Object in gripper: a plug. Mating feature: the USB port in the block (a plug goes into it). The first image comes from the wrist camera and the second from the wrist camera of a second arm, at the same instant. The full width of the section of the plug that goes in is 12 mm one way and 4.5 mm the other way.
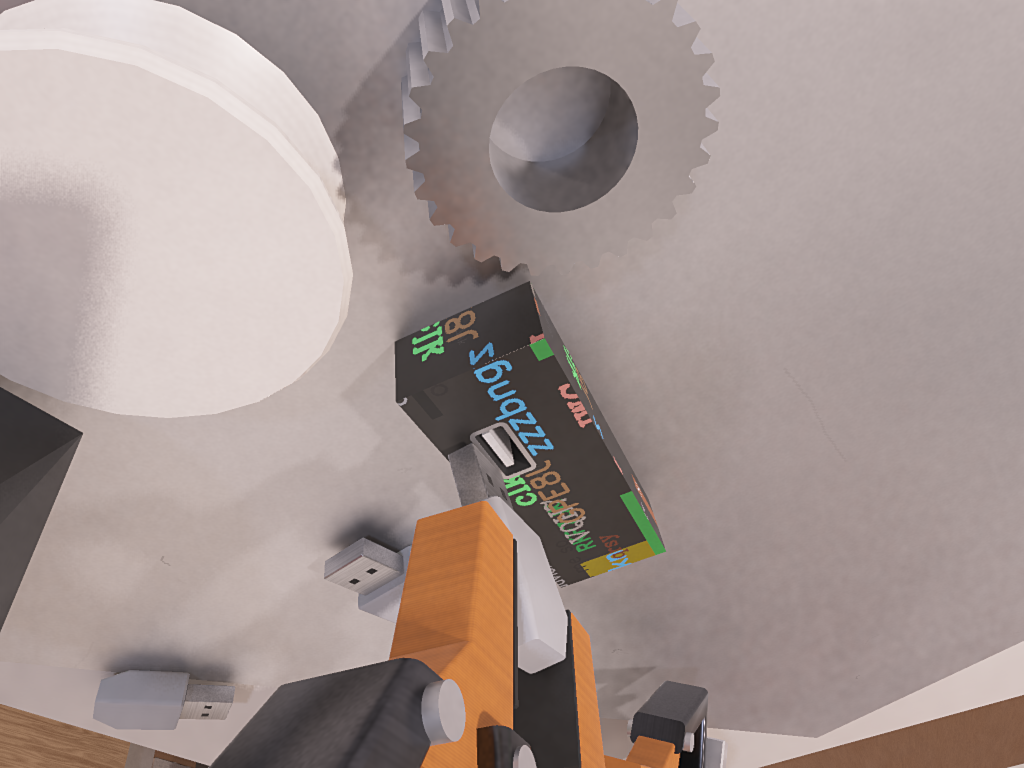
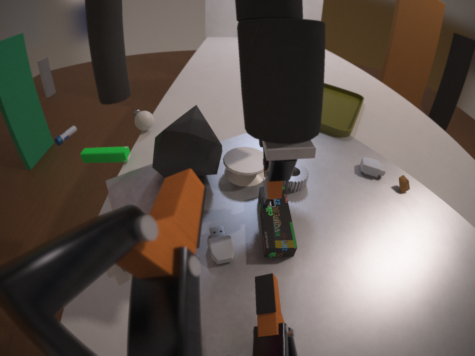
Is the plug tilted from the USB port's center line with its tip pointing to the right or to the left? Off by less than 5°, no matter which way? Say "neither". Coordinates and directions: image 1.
left

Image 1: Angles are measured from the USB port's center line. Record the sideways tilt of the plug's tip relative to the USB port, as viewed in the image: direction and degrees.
Left, 8.0°

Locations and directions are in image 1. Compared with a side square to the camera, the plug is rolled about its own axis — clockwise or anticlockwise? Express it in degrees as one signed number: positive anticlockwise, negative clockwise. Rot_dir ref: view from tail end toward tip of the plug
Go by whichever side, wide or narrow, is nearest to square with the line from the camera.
16.1

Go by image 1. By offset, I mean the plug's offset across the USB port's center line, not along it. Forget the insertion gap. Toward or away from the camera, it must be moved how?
Toward the camera

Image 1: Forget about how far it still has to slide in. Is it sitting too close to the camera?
No

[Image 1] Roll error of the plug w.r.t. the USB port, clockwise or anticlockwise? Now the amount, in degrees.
0.0°

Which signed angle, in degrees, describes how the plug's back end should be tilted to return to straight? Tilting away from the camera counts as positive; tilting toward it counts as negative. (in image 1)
-3.8°

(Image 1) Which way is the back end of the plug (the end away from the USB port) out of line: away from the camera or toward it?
Away from the camera
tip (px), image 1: [475, 464]
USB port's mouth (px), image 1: [504, 451]
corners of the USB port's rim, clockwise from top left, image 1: [473, 436], [501, 425], [532, 466], [506, 476]
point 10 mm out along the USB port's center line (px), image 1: [512, 502]
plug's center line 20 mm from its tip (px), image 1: [509, 575]
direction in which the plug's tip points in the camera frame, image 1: [-0.28, -0.72, 0.64]
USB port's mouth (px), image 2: [271, 201]
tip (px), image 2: [265, 199]
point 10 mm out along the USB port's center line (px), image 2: [272, 193]
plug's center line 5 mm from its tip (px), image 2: [267, 196]
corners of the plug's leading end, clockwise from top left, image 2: [262, 194], [267, 194], [268, 205], [263, 205]
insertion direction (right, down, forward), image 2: [-0.04, 0.76, 0.65]
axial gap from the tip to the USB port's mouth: 1 mm
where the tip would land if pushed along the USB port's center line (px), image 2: [265, 200]
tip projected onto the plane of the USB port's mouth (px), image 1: [475, 460]

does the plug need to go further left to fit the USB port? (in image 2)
no

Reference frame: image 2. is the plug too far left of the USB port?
yes
